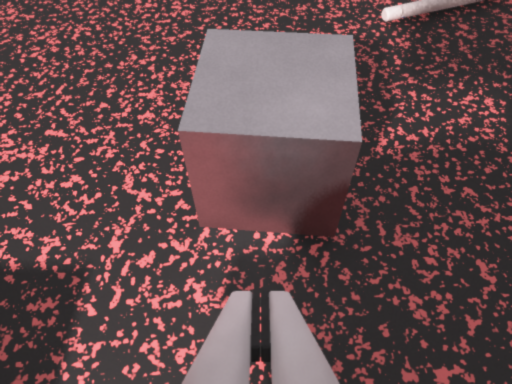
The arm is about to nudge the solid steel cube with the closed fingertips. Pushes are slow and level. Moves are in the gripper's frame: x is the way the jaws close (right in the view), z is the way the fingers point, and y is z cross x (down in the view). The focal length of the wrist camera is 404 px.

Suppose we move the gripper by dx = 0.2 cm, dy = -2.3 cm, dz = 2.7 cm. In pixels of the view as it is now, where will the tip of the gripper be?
(264, 203)

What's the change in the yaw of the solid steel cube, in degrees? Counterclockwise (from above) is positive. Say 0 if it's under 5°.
0

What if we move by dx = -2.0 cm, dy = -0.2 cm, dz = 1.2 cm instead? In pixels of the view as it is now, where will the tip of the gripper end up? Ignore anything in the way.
(201, 273)

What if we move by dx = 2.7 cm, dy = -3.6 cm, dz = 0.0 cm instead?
(352, 183)

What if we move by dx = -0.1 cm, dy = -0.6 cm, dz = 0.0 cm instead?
(255, 279)

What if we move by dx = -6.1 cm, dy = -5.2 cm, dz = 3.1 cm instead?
(92, 124)
